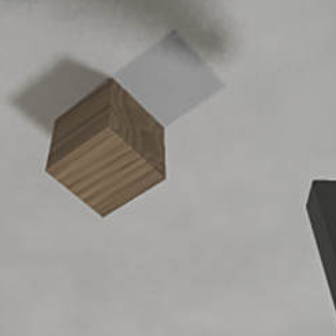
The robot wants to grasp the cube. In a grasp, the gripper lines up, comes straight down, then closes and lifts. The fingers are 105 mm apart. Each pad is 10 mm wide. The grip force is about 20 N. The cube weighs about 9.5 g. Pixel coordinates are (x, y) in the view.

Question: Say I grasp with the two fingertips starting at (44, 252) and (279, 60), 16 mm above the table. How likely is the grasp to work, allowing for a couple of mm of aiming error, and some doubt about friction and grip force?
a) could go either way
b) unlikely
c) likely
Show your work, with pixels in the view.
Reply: Way in: clear.
The fingers overlap it by 9 mm from their tips.
Width at the pads: 25 mm
Once gripped, the pads press on it head-on.
Weight: about 9.5 g
Center of mass: (107, 148), 11 mm horizontally from the middle of where it's gripped
The pads can hold that.
Answer: c
